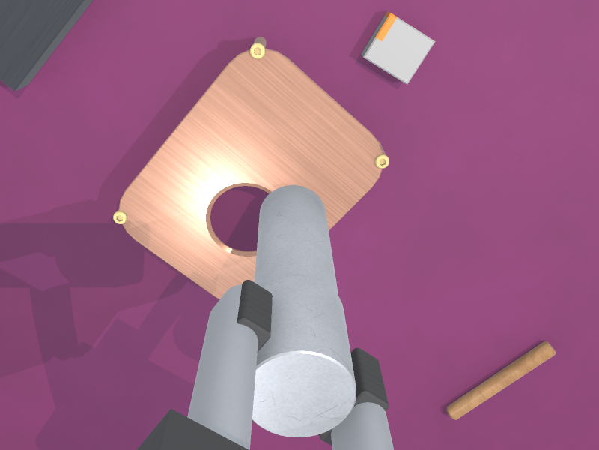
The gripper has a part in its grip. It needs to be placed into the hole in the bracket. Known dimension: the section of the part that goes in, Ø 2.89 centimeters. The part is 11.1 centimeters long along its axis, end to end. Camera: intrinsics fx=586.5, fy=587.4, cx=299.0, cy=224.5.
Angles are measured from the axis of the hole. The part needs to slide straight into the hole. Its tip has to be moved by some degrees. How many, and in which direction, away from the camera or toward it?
2 degrees, away from the camera.
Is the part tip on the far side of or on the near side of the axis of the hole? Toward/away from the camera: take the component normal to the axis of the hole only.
Near side
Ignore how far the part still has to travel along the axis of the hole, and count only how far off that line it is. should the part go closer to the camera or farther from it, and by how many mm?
farther from the camera, 6 mm
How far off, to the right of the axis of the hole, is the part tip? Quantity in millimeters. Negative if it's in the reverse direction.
20
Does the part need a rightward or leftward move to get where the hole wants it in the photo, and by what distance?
Leftward, 20 mm
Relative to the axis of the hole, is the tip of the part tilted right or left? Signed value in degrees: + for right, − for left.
-1
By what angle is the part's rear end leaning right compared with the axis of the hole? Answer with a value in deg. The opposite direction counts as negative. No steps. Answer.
1
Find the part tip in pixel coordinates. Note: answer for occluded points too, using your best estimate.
[292, 213]
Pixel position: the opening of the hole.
[246, 220]
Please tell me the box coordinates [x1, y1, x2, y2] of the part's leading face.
[264, 187, 320, 238]
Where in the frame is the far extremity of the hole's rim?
[244, 252]
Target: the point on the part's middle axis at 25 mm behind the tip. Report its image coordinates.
[293, 241]
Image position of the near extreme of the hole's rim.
[248, 187]
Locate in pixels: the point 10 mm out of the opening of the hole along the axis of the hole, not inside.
[244, 230]
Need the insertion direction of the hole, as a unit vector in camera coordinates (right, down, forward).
[-0.01, -0.42, 0.91]
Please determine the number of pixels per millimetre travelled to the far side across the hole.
2.1
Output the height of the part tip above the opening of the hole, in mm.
2
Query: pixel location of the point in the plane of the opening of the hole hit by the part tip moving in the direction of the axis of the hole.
[292, 212]
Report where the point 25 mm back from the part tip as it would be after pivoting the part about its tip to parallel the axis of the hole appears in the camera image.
[292, 239]
